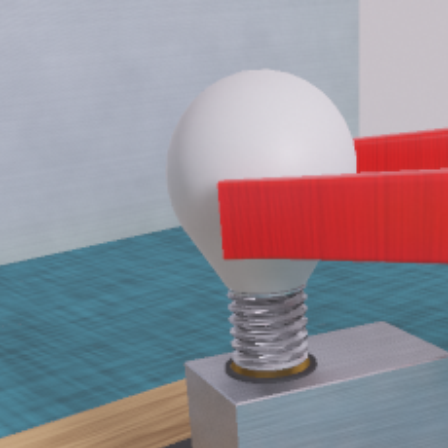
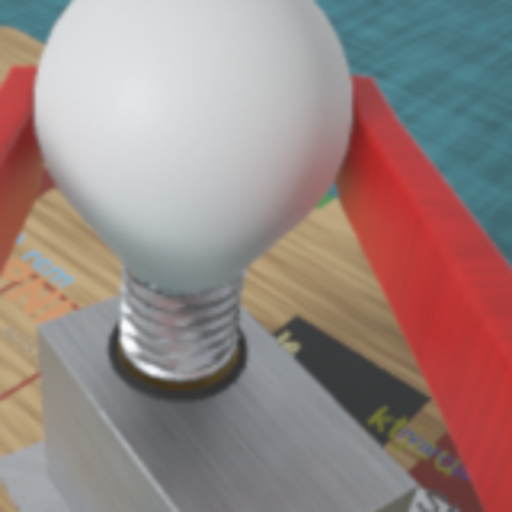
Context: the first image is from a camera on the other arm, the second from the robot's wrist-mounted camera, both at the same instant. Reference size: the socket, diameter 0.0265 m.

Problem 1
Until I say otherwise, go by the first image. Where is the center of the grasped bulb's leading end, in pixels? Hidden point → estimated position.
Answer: (270, 358)

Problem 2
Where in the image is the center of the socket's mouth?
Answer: (270, 363)

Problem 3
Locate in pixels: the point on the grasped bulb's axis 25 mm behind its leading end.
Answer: (266, 284)

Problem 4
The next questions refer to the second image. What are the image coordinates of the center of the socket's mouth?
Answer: (178, 346)

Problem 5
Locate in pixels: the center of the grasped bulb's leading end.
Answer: (178, 341)

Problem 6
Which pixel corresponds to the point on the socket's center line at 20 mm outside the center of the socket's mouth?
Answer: (182, 277)

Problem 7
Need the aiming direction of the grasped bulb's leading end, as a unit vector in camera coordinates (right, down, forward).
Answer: [-0.02, 0.83, 0.55]

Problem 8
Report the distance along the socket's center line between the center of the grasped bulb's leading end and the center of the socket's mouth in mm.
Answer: 2 mm

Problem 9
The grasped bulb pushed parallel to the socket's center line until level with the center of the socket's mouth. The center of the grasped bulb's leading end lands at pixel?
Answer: (178, 346)

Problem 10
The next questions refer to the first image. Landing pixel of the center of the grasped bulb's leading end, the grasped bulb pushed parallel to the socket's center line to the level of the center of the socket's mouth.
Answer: (270, 363)

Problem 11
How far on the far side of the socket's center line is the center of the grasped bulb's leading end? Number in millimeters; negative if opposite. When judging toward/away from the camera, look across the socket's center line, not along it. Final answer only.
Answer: 0

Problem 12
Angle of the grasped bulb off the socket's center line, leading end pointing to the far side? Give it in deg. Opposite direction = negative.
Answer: 0

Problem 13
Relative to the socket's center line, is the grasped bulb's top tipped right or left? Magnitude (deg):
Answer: 0 degrees
